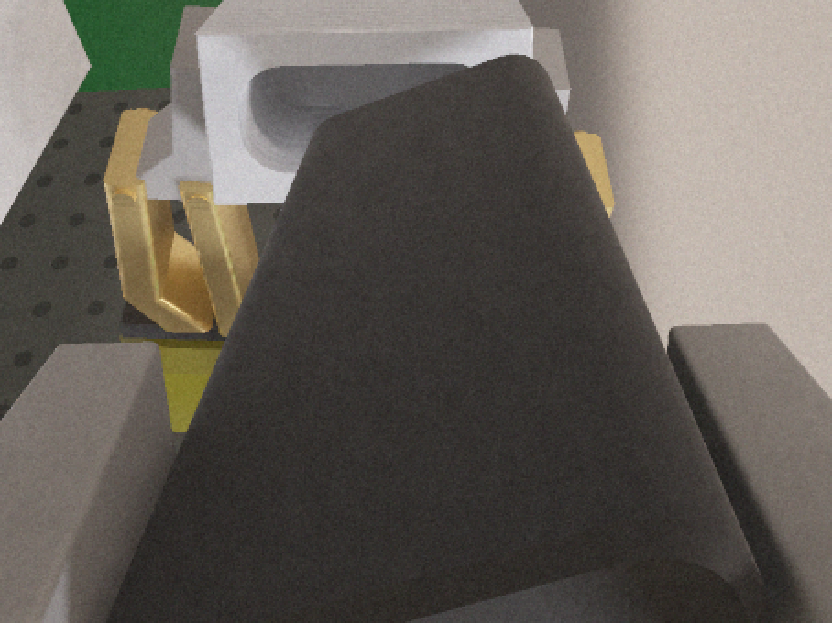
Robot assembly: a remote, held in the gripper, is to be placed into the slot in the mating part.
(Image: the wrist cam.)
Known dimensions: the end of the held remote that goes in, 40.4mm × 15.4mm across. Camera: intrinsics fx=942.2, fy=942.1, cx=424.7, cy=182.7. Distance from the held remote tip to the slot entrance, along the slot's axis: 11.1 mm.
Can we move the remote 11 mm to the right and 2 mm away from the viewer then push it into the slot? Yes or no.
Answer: No. That move goes the wrong way. Tilt the remote's back end 2° to the right, pivoting on its leading end. Turn it 20° clockwise, as seen from its back end. Move the remote 11 mm to the left and 2 mm away from the viewer. Then slide it straight in.
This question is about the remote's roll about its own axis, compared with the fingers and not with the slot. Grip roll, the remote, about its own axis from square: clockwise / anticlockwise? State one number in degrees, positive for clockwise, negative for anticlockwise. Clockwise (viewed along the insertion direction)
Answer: -19
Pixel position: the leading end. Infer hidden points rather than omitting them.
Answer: (432, 128)
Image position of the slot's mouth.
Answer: (368, 119)
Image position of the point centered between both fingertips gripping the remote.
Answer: (417, 429)
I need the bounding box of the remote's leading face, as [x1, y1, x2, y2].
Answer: [319, 62, 547, 190]
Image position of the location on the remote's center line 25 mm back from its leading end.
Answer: (430, 183)
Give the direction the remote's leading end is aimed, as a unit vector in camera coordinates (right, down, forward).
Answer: [0.02, -0.35, 0.93]
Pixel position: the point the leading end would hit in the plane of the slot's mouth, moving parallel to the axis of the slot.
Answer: (430, 107)
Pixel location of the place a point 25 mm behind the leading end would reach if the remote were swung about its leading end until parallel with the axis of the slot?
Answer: (438, 188)
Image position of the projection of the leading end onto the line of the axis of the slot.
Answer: (366, 141)
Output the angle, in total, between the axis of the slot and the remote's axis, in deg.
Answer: 3°
